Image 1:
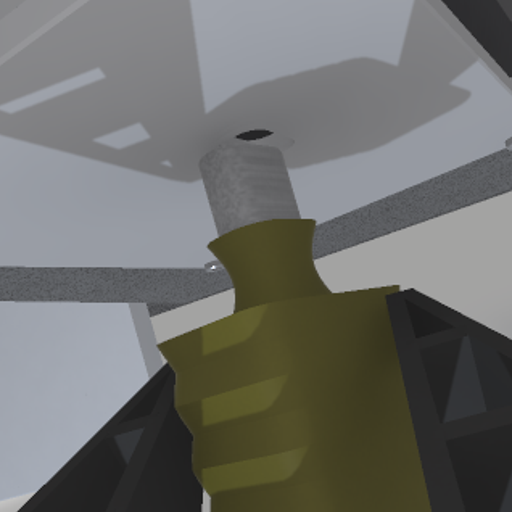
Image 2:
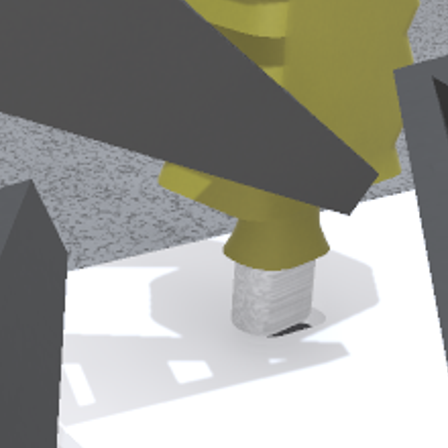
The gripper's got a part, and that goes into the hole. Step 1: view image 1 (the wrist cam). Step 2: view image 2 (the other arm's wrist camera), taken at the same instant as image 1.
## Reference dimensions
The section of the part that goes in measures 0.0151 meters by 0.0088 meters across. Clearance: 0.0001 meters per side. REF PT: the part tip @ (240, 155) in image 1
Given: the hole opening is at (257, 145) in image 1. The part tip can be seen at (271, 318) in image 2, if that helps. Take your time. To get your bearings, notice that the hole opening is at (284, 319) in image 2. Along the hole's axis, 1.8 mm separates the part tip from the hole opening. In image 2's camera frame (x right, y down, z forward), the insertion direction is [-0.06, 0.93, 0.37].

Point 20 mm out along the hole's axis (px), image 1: (290, 261)
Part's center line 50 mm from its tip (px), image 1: (325, 454)
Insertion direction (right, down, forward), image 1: [-0.27, -0.96, 0.03]
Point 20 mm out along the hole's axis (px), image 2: (293, 214)
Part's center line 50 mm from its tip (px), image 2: (292, 37)
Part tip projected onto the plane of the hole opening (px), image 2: (270, 328)
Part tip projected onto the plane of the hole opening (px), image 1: (237, 145)
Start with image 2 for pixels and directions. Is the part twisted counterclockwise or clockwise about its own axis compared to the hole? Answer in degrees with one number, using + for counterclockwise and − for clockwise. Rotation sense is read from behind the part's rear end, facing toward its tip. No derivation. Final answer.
10
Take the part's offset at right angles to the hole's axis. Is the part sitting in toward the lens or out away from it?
in
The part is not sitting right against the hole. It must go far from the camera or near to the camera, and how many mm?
Far from the camera, by 3.7 mm.
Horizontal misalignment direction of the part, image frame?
left
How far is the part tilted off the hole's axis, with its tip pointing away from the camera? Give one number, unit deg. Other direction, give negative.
0
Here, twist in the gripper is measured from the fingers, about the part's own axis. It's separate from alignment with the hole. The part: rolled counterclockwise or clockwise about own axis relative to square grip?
Counterclockwise
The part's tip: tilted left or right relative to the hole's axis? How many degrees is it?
0°
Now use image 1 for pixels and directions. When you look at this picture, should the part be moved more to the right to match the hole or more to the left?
right
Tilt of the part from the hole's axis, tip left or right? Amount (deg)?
0°
